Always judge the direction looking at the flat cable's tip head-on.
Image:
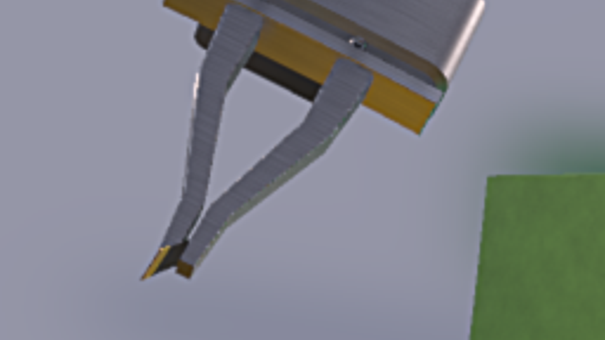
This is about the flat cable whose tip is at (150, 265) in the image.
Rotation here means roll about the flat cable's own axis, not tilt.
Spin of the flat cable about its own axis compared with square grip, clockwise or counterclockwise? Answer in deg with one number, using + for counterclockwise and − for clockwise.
-6

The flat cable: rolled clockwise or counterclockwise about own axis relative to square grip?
clockwise
